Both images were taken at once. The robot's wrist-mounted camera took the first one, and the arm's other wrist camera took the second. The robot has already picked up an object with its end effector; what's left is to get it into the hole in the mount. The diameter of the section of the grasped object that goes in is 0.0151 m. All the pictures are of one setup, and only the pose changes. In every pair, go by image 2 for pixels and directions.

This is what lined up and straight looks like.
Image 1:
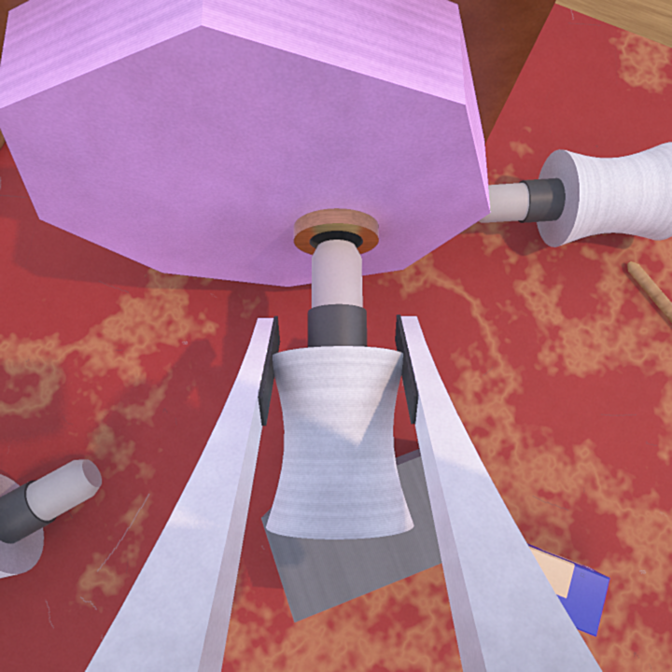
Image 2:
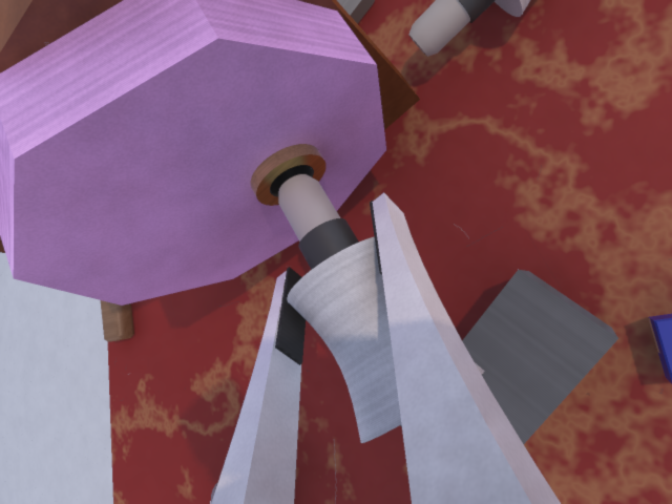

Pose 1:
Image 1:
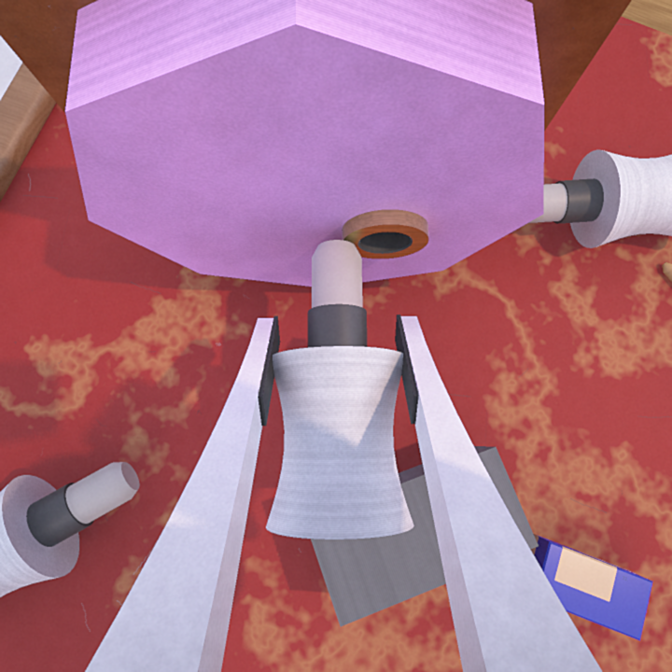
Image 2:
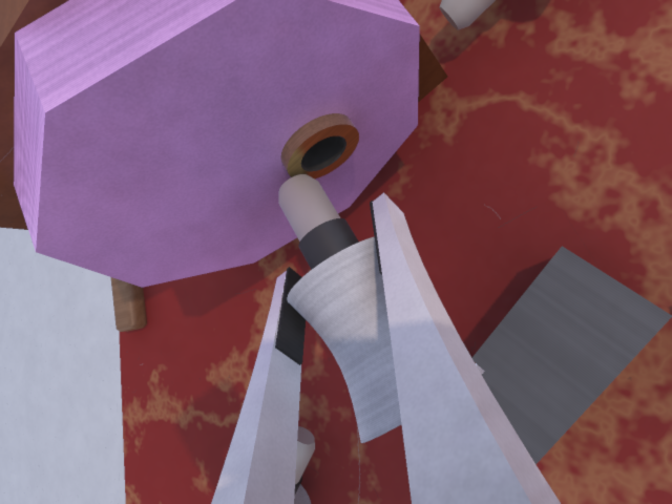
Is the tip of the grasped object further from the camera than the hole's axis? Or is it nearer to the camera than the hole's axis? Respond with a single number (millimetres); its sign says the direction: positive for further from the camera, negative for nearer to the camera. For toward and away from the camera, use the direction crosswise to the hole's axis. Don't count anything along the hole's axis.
+6.1
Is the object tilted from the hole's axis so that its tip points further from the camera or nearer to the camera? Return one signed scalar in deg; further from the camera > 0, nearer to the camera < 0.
0.0
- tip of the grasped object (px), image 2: [294, 185]
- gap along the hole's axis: 0.8 mm

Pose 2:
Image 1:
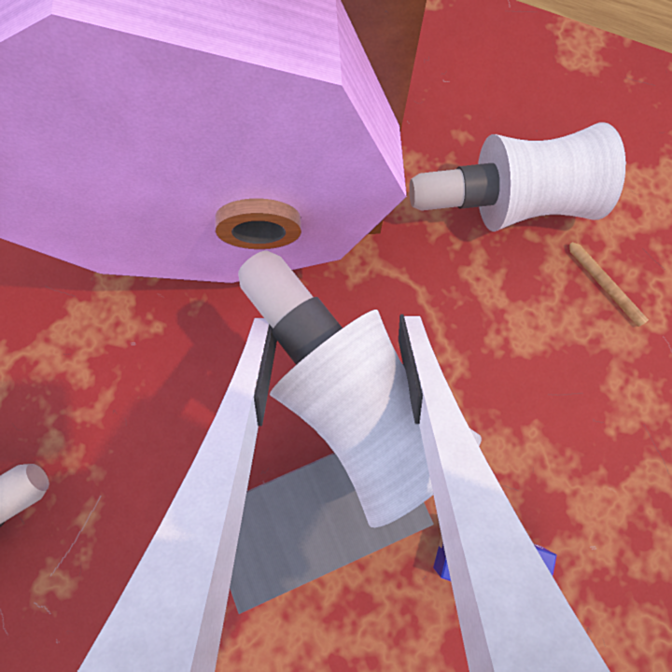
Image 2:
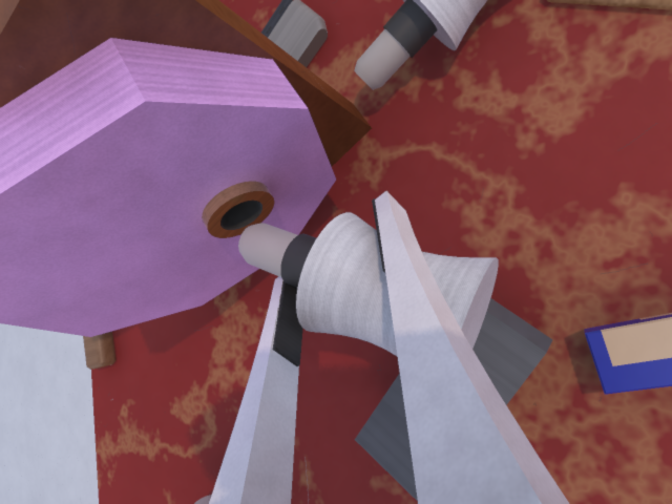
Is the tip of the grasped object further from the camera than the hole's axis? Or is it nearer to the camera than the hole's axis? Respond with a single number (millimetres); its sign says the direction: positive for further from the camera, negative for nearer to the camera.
-0.3
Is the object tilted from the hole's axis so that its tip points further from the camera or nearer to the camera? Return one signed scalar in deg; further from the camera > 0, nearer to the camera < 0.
+17.1
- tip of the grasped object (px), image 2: [249, 240]
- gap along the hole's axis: 10.5 mm

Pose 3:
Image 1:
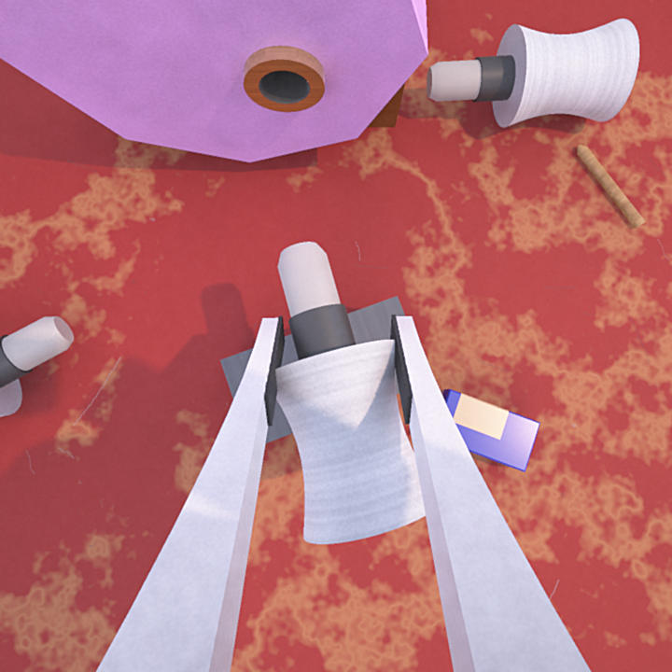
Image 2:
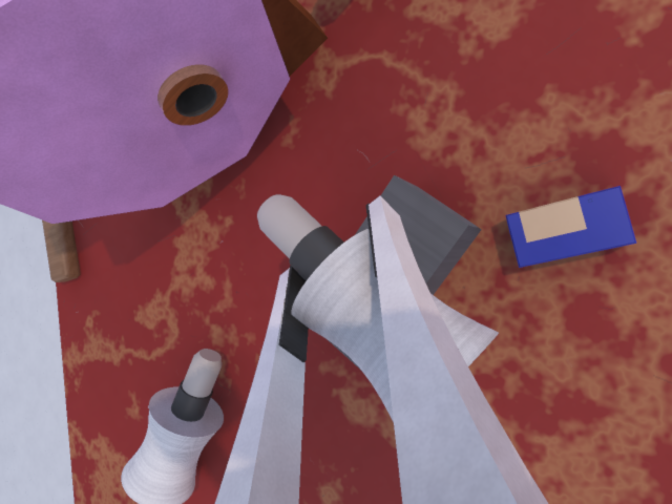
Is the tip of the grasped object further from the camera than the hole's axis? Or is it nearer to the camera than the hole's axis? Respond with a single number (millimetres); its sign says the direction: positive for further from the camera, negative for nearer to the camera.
-4.3
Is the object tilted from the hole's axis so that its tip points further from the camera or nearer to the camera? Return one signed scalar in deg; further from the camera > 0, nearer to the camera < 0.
+7.6
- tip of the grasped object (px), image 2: [270, 208]
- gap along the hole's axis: 54.9 mm

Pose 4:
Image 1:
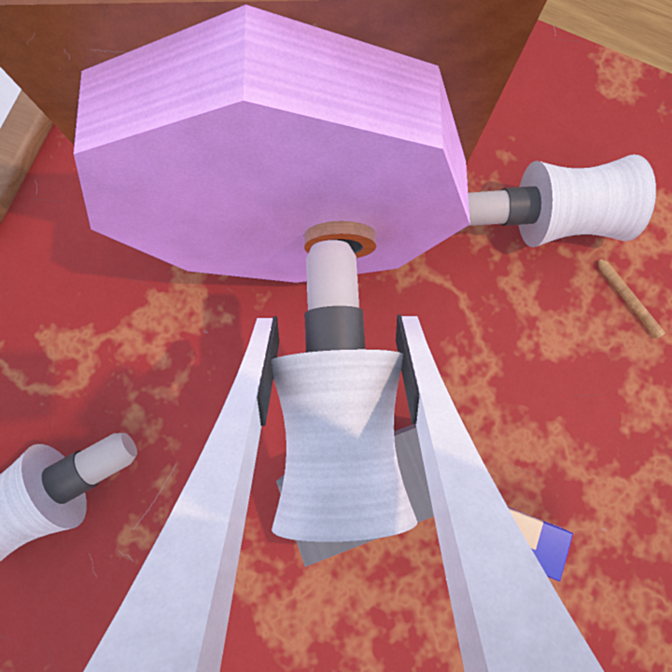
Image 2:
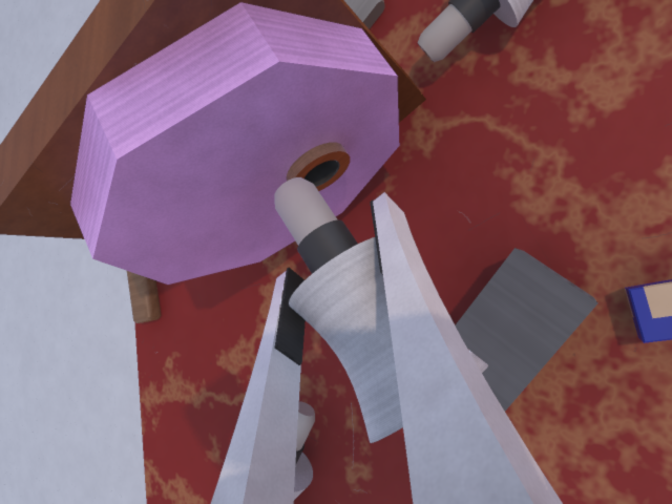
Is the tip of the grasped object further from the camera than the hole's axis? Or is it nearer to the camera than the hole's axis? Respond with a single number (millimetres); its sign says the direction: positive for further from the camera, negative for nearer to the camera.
-23.5
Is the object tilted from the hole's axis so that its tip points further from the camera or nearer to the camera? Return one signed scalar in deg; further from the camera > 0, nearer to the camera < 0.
+0.4
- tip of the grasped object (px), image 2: [289, 189]
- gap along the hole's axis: 10.0 mm

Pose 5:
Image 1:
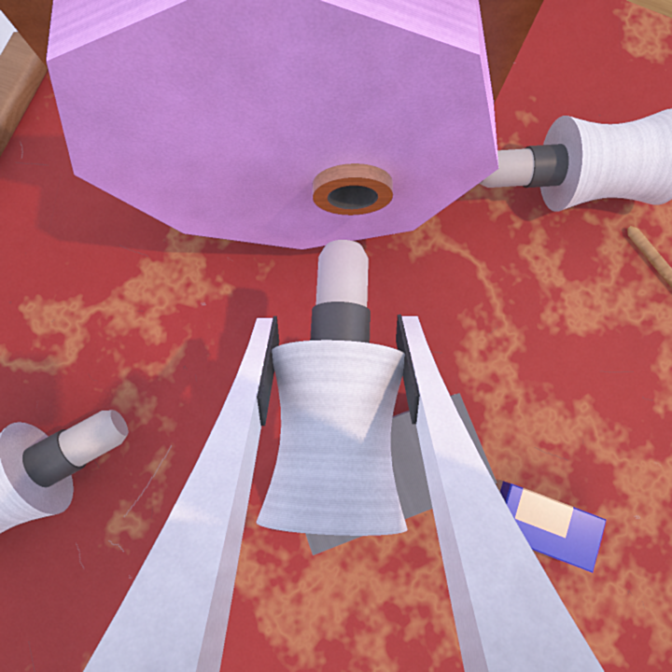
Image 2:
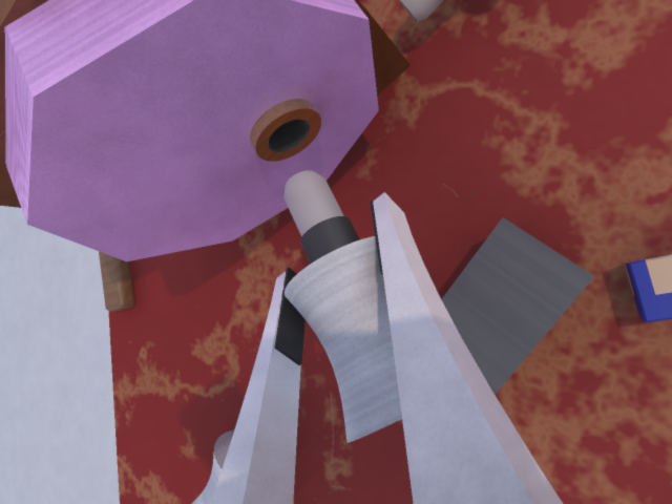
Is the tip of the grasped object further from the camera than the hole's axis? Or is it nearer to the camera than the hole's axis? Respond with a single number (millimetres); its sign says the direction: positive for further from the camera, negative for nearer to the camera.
-3.0
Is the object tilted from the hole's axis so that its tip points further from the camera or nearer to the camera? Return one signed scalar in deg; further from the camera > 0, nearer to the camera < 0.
+3.0
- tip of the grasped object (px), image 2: [301, 181]
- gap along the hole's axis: 18.9 mm
